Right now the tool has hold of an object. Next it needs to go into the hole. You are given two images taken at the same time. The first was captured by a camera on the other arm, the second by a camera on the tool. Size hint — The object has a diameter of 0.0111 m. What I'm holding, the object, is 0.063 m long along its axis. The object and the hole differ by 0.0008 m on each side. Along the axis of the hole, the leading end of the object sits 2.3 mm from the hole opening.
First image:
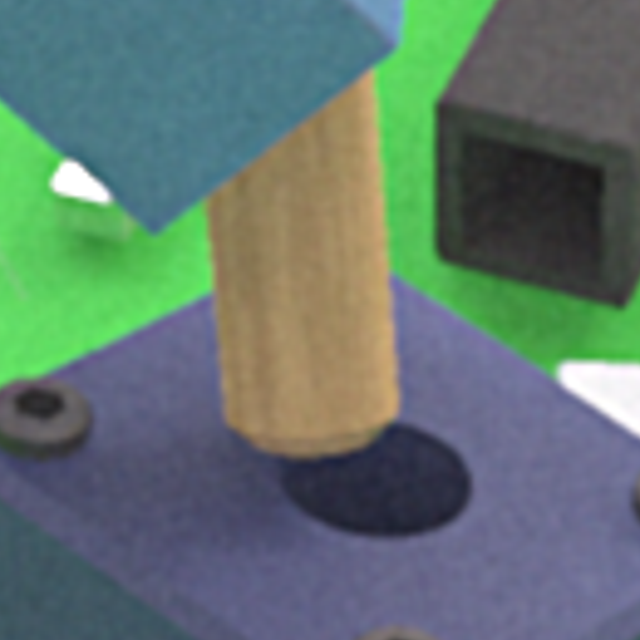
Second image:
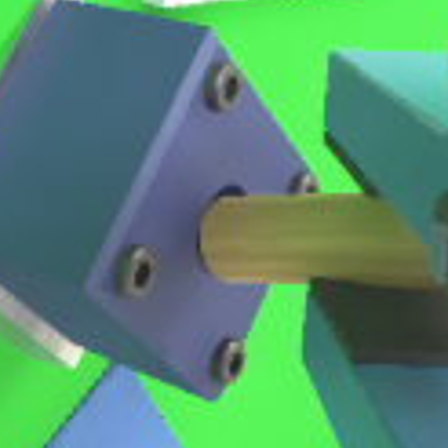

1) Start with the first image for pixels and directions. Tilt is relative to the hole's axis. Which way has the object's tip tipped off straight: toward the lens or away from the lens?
Toward the lens, by 19°.
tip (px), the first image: (314, 435)
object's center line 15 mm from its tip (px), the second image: (310, 239)
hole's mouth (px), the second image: (223, 229)
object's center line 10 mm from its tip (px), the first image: (301, 282)
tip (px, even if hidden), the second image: (221, 239)
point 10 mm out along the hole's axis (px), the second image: (289, 250)
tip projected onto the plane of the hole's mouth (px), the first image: (311, 464)
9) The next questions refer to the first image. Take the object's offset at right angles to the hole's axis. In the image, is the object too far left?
Yes
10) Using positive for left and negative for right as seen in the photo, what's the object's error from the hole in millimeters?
+4.2 mm
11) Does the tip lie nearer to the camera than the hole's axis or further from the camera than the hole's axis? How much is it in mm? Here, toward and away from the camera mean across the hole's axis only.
0.5 mm further
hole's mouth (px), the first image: (375, 477)
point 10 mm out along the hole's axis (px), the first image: (390, 350)
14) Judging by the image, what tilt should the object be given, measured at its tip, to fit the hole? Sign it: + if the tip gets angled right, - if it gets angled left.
-10°
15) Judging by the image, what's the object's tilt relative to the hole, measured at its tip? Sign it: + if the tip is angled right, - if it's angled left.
10°
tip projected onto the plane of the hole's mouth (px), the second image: (206, 234)
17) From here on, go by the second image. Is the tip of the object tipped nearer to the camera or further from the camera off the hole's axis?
further
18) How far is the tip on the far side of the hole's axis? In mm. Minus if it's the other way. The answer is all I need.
-4.0
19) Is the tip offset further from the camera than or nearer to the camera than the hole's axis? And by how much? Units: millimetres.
4.0 mm nearer
